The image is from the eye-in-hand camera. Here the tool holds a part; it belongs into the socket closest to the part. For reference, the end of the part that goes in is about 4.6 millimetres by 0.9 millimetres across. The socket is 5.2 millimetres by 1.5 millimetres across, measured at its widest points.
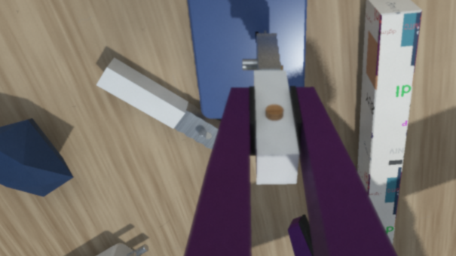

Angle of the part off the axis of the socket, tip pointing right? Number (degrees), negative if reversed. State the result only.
-1.0

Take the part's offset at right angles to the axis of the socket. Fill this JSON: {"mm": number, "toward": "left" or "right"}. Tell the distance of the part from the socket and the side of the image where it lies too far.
{"mm": 3.6, "toward": "right"}

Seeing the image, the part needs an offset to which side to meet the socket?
The left

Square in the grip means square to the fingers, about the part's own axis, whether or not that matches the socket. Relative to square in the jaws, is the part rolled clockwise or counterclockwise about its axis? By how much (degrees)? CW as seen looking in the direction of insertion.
0.0°

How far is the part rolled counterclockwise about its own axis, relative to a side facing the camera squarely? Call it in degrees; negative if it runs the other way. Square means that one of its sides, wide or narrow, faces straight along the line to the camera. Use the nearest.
-5.8

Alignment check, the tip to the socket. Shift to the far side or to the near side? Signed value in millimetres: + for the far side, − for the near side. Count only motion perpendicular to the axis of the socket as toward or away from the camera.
1.3

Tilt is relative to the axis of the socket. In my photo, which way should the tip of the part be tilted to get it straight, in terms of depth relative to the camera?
Away from the camera

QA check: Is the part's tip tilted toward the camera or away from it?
The tip is tilted 5.9° toward the camera.
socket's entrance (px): (257, 37)
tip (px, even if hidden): (265, 34)
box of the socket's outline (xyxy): [255, 31, 258, 42]
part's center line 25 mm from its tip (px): (267, 64)
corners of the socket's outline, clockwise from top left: (255, 31), (258, 31), (258, 42), (255, 42)
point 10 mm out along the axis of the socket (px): (257, 46)
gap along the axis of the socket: 0.4 mm
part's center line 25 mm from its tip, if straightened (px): (266, 58)
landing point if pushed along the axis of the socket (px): (265, 34)
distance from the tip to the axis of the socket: 3.8 mm
